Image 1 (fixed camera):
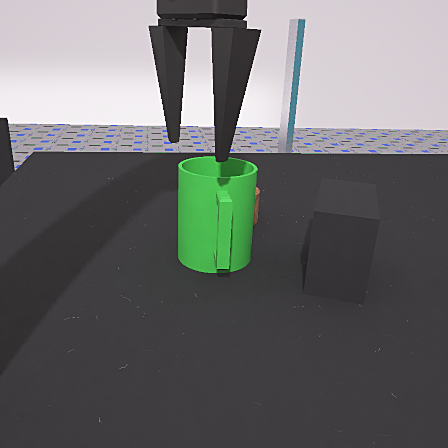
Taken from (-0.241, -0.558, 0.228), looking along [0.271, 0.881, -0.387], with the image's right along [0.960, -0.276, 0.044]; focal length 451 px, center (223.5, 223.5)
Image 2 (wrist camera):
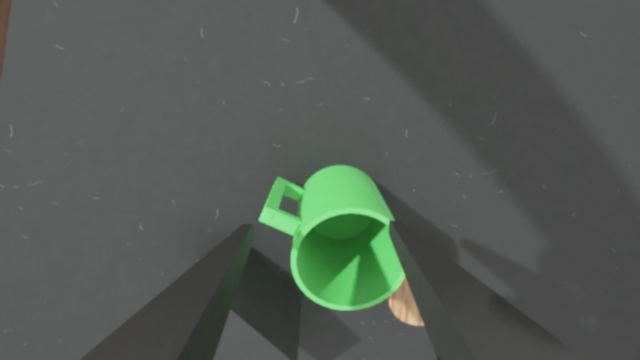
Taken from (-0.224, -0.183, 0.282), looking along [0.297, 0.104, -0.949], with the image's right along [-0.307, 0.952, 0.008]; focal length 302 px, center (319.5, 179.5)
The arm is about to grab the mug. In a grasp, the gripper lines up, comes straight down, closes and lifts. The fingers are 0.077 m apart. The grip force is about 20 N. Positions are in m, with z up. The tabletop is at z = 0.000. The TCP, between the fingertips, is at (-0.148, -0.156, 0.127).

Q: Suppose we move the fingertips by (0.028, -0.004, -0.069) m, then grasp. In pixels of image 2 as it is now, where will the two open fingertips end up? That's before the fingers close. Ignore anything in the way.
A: (257, 218) and (352, 215)

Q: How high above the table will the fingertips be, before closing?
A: 0.058 m

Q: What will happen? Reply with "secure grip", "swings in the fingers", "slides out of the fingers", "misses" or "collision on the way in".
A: secure grip
